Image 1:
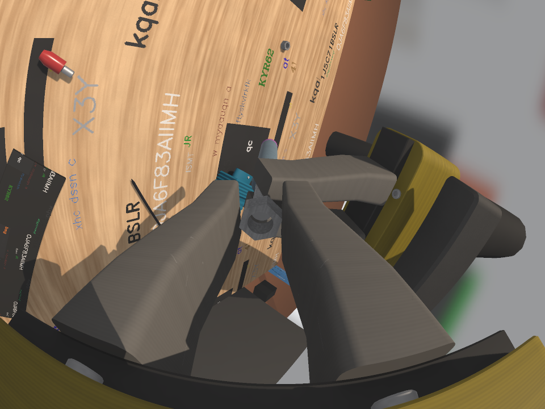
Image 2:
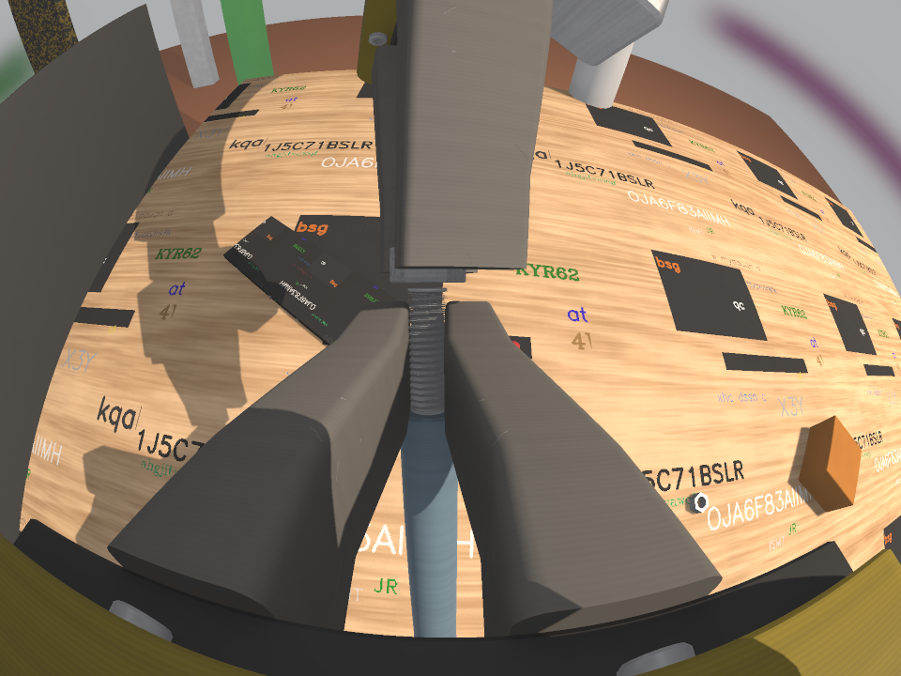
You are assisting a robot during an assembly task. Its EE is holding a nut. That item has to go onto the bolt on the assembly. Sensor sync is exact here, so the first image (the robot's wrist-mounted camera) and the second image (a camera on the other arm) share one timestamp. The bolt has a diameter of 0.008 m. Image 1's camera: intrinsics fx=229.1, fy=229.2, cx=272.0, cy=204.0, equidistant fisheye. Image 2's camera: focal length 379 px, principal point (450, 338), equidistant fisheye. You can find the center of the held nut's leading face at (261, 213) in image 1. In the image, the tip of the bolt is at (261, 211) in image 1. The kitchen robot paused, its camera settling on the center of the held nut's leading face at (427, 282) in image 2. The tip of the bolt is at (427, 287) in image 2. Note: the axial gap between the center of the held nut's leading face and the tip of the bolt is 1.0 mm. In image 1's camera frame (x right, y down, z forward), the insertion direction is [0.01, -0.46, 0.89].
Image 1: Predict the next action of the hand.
It's lined up and straight, so slide it straight on.
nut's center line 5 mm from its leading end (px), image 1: (260, 220)
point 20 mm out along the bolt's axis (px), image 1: (257, 246)
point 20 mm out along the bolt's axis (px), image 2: (427, 186)
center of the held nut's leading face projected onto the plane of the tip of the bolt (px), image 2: (427, 287)
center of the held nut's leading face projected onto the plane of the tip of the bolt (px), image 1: (261, 211)
